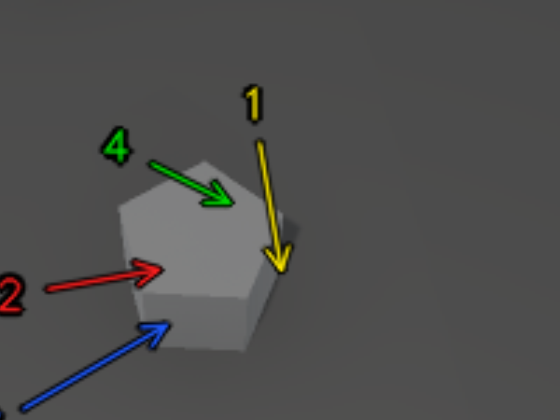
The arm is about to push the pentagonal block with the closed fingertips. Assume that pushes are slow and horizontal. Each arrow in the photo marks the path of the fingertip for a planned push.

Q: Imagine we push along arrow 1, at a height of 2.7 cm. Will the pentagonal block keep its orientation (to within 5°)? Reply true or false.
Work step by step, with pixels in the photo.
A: The push goes from [259, 142] to [281, 270].
In the photo, it goes mostly down.
The center of mass is at [199, 262]. Projected to the push's height, it's at [199, 241].
The push's line passes right of the center of mass.
Pushing down, right of the center of mass, turns it clockwise.
Answer: false
